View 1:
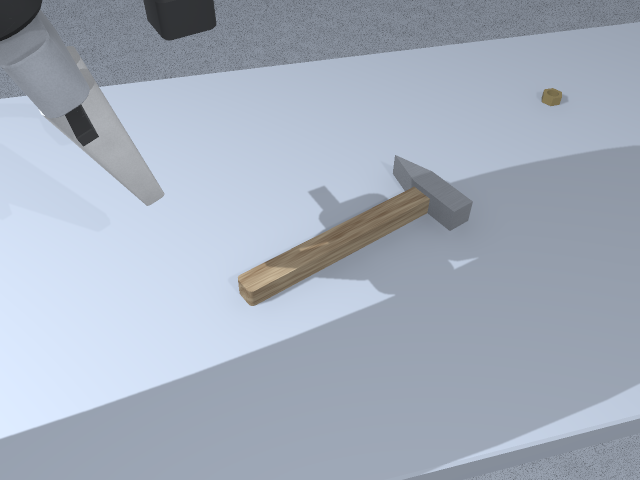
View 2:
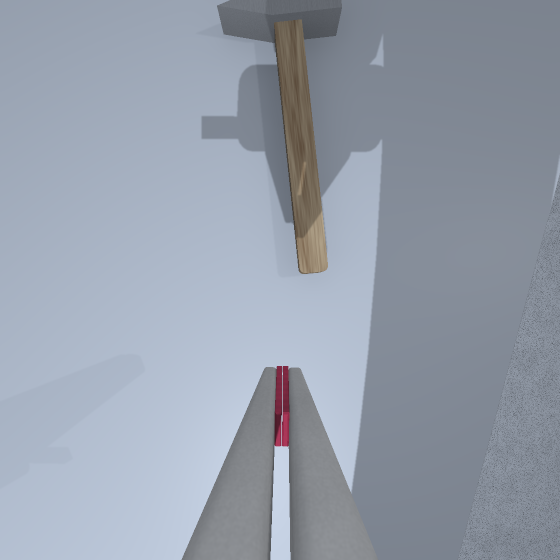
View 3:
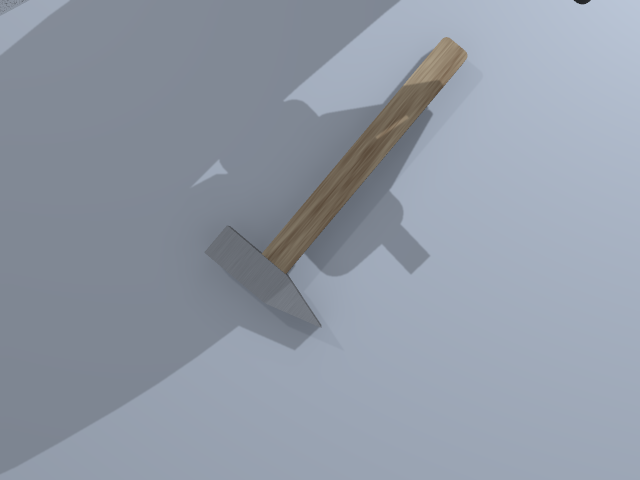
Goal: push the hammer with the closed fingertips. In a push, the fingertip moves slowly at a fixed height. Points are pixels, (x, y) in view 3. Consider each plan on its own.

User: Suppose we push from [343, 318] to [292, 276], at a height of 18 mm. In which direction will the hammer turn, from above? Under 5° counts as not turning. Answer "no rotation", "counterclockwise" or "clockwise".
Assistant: no rotation

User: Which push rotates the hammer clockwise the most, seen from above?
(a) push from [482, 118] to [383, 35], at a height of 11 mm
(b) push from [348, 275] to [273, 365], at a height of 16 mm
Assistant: (b)
